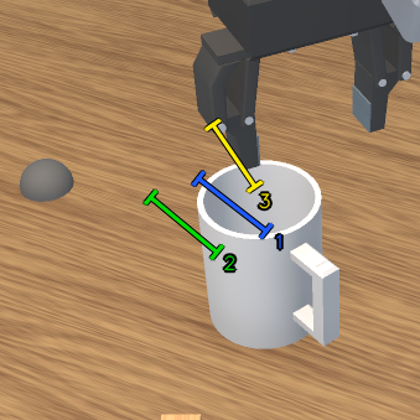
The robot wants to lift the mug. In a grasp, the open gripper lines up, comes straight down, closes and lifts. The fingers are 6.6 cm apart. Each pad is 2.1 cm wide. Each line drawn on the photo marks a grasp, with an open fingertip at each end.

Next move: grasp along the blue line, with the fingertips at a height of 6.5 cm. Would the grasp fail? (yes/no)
no
